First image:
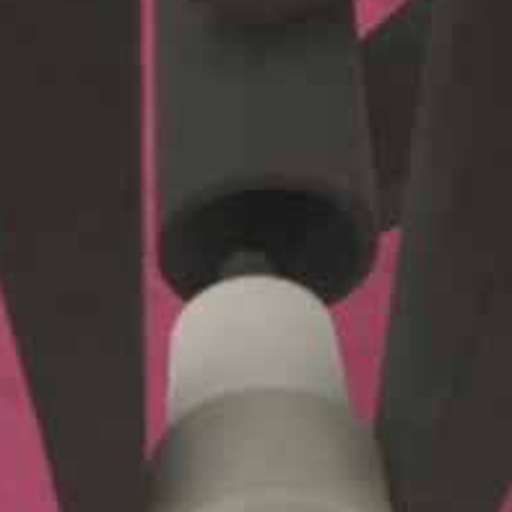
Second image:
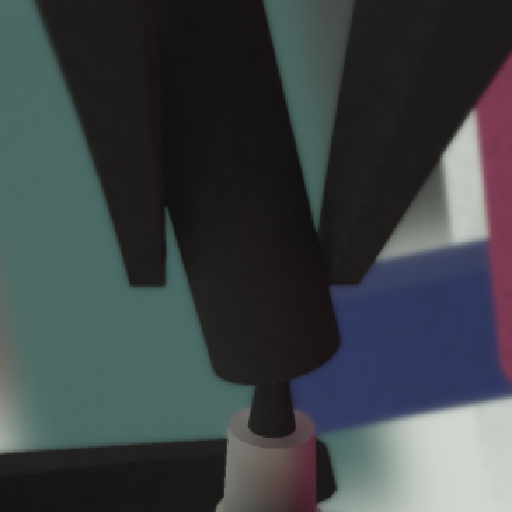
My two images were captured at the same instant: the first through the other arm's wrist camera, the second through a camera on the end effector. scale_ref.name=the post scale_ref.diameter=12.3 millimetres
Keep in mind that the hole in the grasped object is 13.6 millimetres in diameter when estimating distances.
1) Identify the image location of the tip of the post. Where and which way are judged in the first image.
x=246, y=272
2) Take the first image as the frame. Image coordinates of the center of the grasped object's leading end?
x=267, y=254
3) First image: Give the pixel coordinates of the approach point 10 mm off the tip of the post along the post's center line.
x=240, y=196
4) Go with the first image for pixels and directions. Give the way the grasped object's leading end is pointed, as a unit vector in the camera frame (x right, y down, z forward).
[0.00, 0.85, -0.52]
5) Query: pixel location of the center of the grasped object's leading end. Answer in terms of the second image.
x=276, y=353
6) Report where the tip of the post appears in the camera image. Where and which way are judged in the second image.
x=273, y=365
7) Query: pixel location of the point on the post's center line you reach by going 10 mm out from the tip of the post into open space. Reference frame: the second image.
x=275, y=290
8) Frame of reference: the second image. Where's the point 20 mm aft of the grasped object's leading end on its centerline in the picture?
x=237, y=200
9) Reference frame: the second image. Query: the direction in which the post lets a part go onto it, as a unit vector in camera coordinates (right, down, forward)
[0.01, 0.95, 0.31]
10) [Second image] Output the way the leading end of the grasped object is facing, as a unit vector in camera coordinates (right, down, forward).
[0.26, 0.92, 0.30]
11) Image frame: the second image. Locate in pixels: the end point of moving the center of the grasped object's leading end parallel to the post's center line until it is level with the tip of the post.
x=275, y=370
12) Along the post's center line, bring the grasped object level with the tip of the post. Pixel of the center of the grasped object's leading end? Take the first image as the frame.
x=269, y=273
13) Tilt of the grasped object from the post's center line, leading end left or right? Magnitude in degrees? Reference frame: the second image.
14° right
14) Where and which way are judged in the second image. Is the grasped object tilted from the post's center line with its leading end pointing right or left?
Right
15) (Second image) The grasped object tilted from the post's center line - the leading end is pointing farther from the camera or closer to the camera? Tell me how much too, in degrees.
2° farther
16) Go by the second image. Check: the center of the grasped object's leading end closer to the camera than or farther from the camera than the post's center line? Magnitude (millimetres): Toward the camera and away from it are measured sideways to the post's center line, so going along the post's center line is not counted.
1.6 mm closer
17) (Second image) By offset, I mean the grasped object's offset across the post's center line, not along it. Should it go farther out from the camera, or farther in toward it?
Farther out from the camera, 1.6 mm.
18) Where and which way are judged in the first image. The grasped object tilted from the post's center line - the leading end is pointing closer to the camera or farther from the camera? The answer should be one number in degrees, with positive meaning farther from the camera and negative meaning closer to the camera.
14
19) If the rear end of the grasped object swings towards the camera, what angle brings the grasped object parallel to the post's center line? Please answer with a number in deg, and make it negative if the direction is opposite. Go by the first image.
-14
